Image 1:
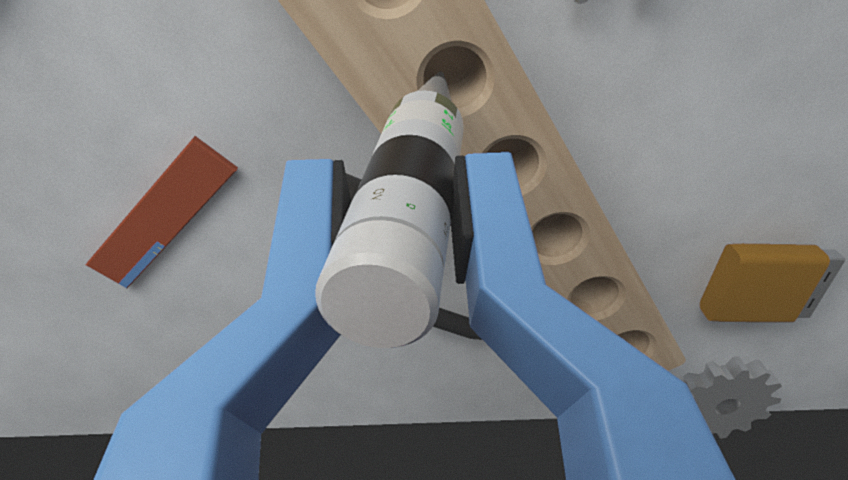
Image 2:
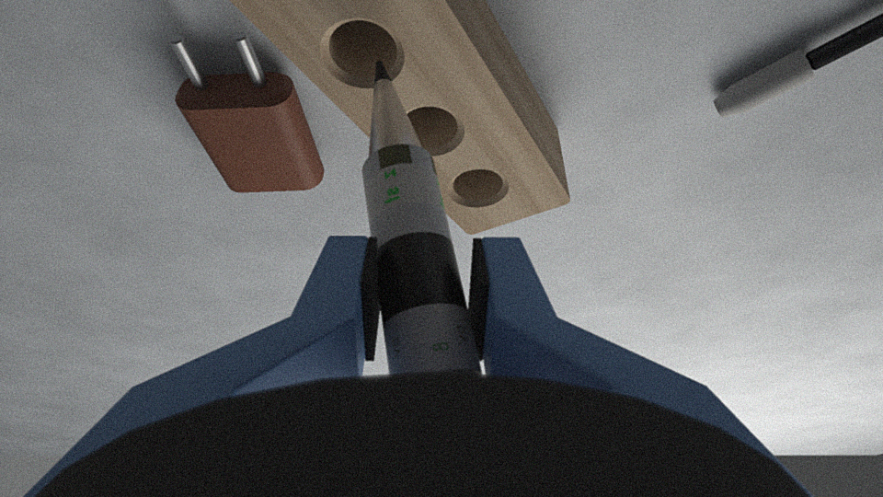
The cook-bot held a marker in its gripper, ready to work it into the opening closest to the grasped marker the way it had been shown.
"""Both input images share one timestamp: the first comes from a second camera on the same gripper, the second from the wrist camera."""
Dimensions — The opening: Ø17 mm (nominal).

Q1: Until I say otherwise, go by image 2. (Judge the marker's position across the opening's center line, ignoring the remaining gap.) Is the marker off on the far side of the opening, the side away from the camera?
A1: Yes
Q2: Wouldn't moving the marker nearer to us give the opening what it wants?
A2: Yes
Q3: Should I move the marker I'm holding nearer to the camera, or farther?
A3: I should move it nearer.
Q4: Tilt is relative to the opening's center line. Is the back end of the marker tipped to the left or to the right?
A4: right
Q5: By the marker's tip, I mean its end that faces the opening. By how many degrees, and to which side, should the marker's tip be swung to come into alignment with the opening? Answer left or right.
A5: 10 degrees, right
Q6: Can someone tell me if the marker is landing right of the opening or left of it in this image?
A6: It's landing right of it.
